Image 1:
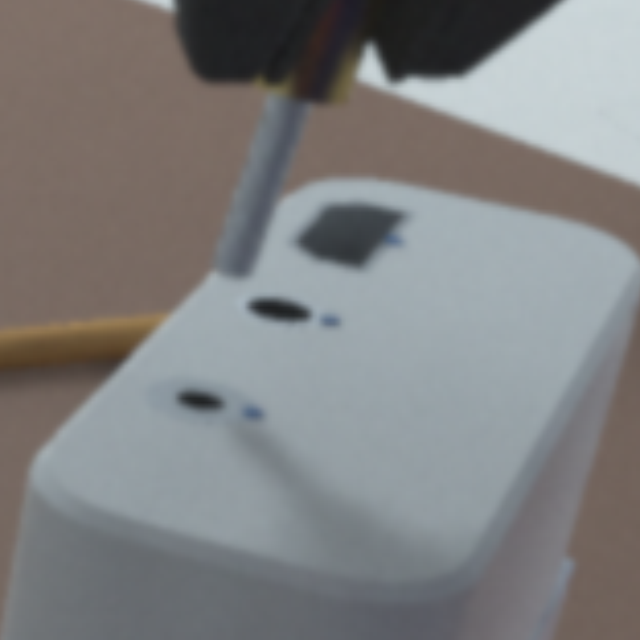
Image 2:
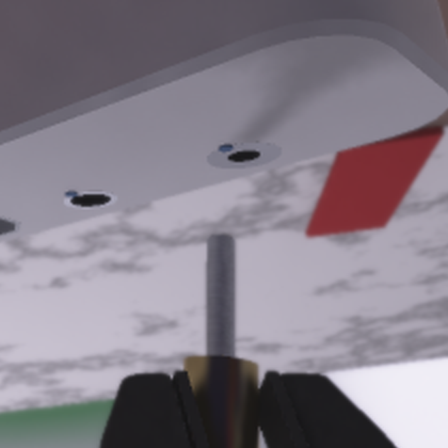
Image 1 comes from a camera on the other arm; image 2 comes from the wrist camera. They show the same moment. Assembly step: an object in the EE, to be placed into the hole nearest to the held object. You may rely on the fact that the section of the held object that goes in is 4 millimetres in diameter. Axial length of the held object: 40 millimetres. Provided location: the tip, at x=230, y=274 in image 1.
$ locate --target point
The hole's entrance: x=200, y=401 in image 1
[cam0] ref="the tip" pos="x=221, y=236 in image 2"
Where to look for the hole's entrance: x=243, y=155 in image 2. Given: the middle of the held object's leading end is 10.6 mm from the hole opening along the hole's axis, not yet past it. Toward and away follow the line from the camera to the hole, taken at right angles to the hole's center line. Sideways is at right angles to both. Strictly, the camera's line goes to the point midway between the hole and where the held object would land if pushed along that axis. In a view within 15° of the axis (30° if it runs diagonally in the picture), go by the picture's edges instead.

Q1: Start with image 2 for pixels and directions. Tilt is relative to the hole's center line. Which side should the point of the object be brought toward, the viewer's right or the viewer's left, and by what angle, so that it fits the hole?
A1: The viewer's left, 7°

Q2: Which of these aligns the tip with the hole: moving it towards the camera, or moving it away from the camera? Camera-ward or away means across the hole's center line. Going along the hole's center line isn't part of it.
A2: towards

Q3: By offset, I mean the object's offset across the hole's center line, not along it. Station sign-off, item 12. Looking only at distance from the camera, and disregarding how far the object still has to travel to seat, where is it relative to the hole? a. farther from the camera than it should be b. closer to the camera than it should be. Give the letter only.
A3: a

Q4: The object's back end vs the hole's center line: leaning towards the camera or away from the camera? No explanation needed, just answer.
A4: towards
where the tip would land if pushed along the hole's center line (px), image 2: x=211, y=167
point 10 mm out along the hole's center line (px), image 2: x=254, y=222
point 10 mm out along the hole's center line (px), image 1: x=220, y=301
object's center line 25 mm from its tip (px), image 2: x=220, y=415
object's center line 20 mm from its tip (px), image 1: x=302, y=65
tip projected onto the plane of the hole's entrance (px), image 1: x=208, y=378
